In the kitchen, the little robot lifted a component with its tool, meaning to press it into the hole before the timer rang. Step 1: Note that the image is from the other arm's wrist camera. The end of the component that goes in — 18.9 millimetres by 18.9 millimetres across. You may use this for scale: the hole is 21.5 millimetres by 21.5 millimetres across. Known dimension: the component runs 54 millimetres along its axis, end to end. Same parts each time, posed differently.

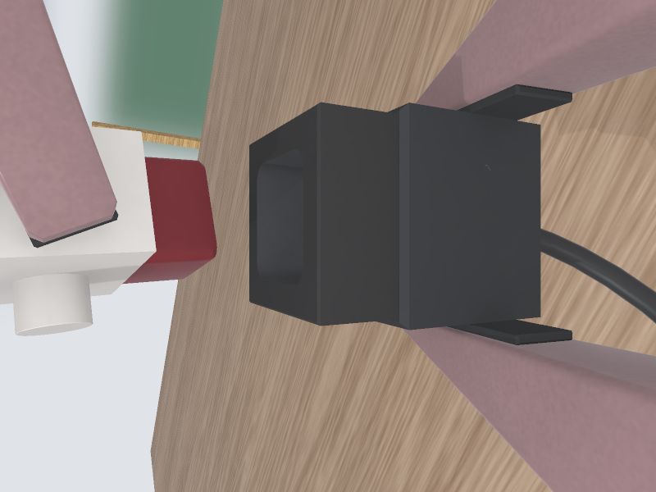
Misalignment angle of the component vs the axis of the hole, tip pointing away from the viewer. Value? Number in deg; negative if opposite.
9
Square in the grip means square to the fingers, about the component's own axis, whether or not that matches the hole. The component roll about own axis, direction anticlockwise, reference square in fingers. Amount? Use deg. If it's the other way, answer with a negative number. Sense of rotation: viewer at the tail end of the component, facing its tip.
0
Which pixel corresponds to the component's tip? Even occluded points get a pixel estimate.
(194, 222)

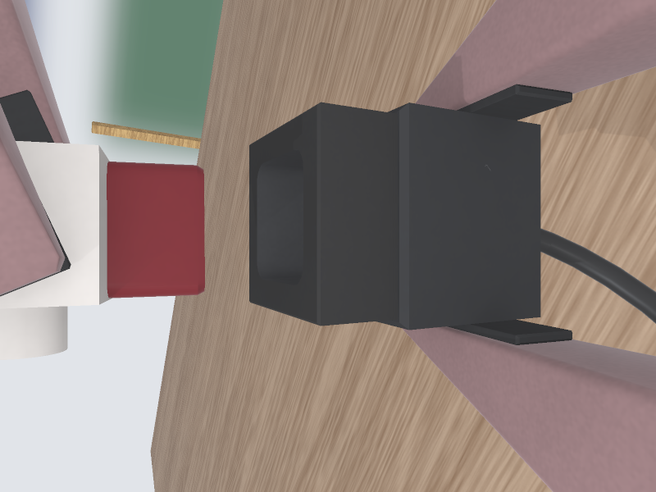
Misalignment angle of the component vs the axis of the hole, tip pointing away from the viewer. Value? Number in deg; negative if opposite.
-10
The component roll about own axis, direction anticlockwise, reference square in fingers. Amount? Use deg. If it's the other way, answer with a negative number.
0
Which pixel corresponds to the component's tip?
(201, 233)

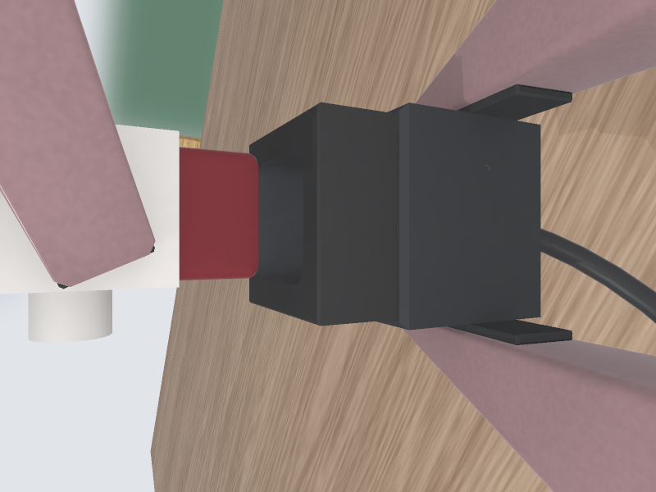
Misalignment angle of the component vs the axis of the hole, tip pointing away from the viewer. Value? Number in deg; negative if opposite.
0
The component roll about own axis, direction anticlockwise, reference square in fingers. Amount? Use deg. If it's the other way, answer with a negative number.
0
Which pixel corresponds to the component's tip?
(240, 218)

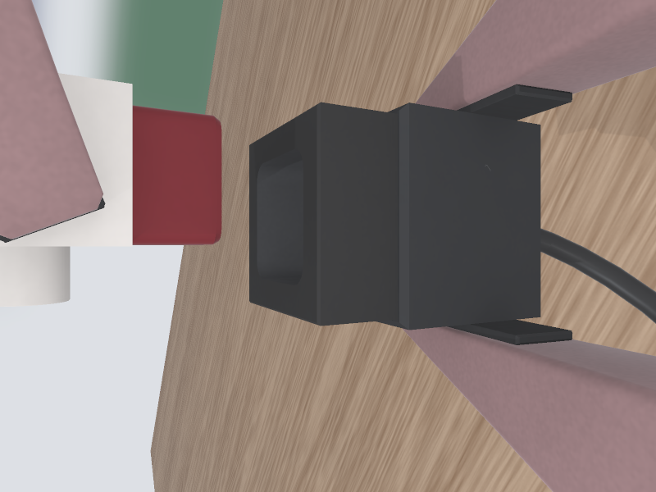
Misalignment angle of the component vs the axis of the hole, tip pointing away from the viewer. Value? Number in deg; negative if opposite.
1
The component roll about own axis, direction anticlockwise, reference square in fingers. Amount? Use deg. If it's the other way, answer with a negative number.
0
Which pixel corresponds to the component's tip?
(206, 186)

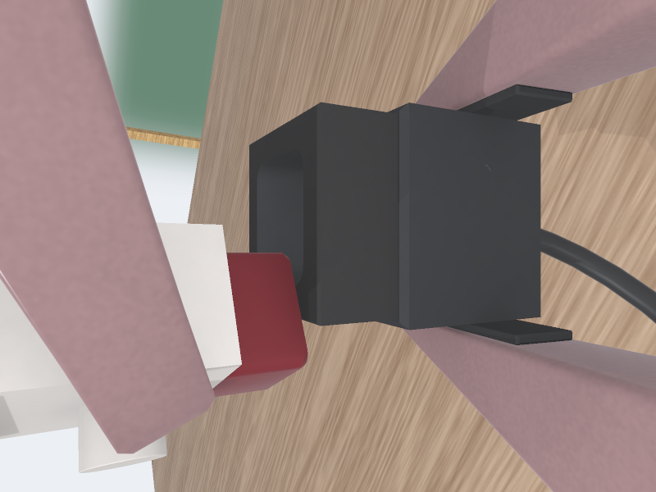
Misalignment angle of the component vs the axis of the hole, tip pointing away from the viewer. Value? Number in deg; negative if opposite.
2
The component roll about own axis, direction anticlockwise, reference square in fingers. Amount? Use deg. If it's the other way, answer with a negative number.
26
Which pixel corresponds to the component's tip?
(277, 322)

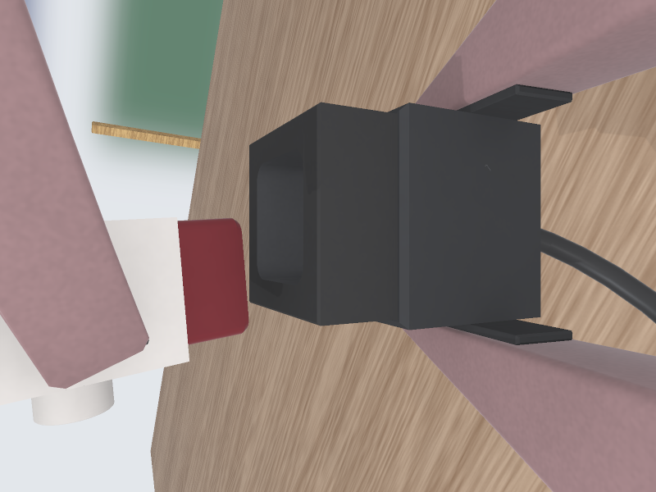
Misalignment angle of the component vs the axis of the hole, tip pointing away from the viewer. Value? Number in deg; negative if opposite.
9
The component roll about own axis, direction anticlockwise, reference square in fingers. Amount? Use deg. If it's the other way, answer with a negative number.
0
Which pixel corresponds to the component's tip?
(222, 273)

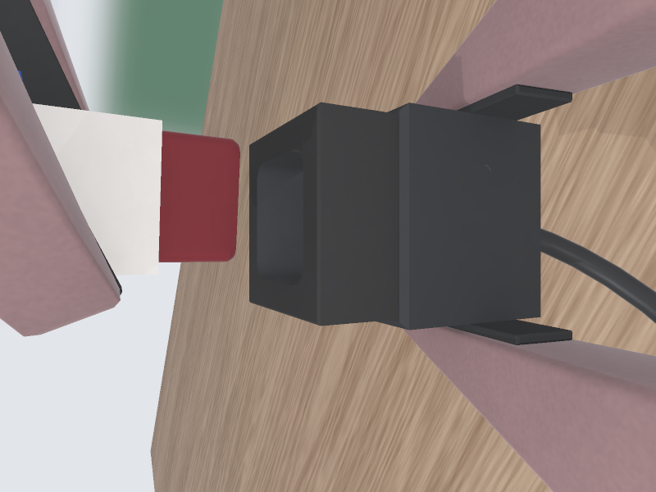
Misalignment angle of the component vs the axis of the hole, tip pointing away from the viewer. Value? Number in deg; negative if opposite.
3
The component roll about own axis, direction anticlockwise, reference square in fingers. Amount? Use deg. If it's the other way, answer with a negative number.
22
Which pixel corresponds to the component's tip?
(220, 199)

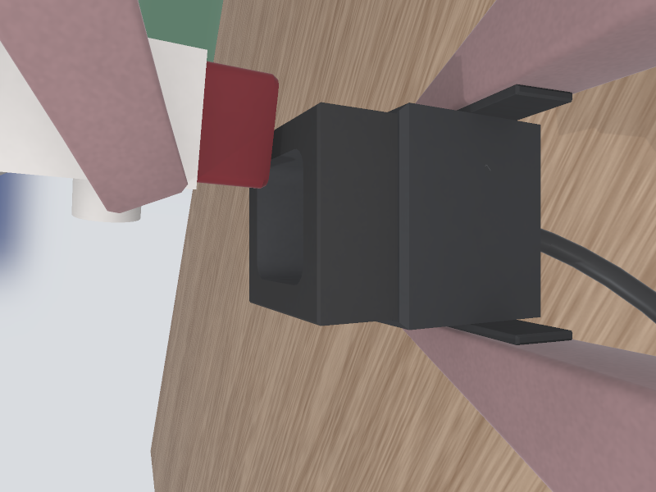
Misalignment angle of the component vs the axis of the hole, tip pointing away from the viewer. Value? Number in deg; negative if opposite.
-4
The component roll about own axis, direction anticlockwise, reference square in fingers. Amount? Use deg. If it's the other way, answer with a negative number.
13
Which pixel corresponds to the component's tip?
(259, 132)
